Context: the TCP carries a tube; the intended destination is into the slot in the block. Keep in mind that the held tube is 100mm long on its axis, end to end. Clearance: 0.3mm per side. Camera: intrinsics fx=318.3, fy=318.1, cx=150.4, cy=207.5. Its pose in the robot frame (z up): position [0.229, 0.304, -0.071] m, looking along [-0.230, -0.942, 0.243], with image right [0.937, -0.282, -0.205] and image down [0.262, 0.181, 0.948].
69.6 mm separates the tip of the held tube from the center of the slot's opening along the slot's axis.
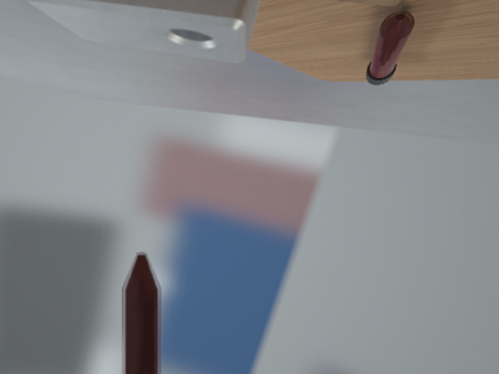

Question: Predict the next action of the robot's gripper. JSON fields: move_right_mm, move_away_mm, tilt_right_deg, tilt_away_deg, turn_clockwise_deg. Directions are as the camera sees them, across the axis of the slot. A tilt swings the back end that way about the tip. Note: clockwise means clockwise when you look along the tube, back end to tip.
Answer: {"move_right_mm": 0.7, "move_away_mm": 6.6, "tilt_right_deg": -12, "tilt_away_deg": 14, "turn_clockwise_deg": 0}
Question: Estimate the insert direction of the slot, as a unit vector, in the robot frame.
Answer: [0.00, 0.00, -1.00]
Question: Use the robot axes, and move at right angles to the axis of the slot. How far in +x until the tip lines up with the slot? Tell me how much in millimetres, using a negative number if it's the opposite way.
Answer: -0.8
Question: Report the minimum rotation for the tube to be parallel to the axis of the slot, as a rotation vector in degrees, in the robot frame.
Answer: [11, -15, 0]
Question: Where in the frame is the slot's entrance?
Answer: (190, 39)
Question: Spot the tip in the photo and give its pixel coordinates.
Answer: (141, 252)
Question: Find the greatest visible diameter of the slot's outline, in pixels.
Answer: 45 px
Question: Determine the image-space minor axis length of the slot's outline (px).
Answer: 13 px
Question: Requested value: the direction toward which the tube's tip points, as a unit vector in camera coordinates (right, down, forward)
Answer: [0.00, -1.00, 0.00]
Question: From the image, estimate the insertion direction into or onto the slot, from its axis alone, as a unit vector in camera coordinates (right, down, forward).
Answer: [0.21, -0.95, -0.24]
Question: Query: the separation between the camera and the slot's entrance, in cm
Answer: 11.2 cm
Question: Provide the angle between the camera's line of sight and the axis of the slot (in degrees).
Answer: 75°
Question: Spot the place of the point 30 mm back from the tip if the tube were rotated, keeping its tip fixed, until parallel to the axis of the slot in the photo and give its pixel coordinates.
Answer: (125, 328)
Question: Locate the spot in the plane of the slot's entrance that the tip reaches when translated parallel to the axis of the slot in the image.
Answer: (189, 32)
